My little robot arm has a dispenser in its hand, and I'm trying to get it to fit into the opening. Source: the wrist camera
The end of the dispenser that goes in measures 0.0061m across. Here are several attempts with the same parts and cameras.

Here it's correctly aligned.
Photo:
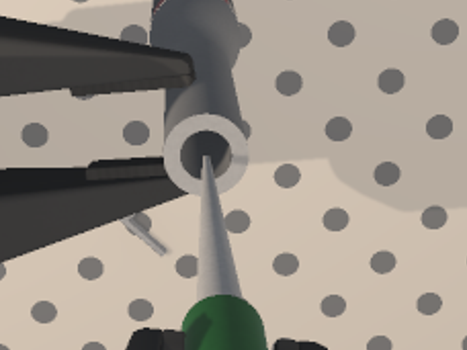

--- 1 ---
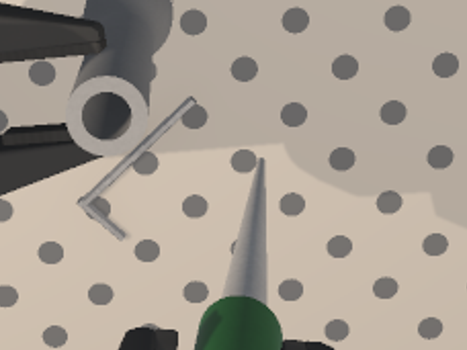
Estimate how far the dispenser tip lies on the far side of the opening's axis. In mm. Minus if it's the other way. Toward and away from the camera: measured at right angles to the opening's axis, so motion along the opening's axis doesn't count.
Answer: +5.5

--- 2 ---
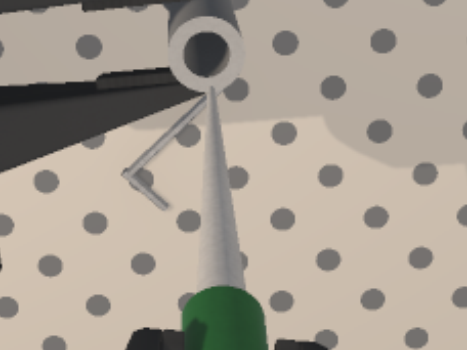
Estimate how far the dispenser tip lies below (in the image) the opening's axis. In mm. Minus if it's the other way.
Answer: +0.5
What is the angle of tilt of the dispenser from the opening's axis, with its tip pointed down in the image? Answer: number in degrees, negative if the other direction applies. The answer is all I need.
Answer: -11

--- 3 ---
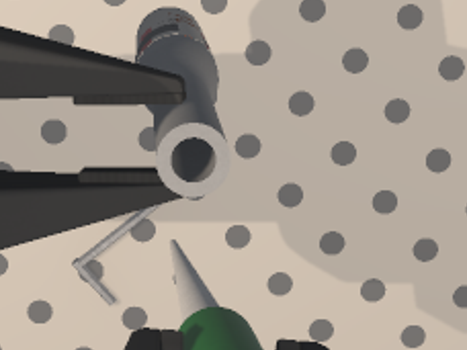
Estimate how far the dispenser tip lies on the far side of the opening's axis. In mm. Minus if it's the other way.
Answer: +5.9
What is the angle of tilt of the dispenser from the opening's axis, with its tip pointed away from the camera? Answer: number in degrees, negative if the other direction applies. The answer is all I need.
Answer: +7

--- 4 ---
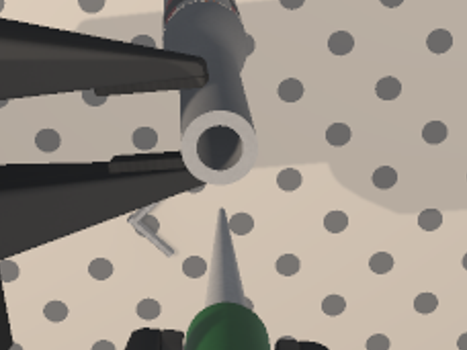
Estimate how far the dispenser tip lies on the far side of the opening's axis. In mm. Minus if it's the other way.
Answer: +3.7
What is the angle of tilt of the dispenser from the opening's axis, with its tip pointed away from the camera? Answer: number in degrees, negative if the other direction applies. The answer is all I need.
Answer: +8

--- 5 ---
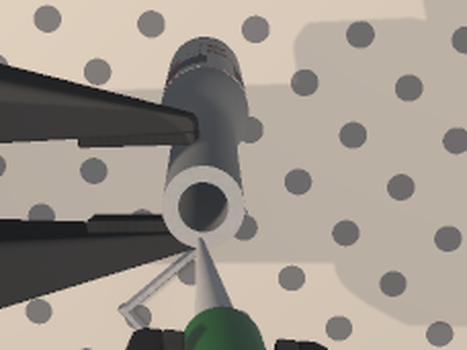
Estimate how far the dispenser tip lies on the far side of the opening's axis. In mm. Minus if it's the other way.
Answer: +3.4
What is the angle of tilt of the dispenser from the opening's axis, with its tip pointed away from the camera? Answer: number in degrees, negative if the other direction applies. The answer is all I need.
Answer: +6

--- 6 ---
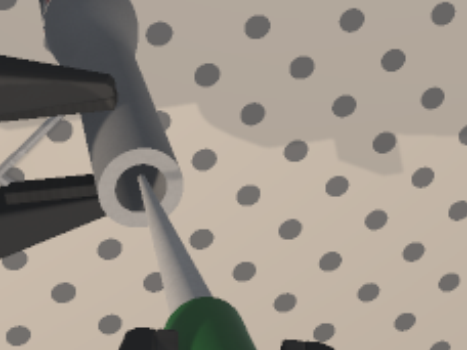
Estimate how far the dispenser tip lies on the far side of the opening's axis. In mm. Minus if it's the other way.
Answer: -1.9
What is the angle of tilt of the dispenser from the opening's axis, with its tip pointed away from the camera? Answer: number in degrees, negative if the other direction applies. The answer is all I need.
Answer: +9

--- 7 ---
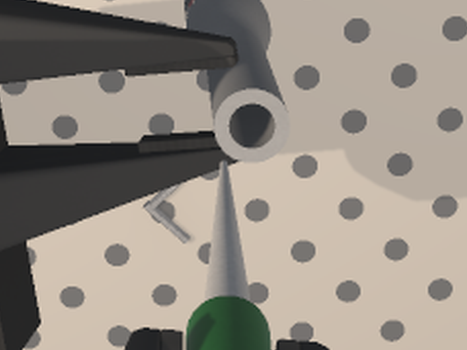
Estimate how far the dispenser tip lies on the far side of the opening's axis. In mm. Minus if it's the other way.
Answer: -1.9
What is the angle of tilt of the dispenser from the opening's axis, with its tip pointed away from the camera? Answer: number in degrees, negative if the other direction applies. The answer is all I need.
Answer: +1
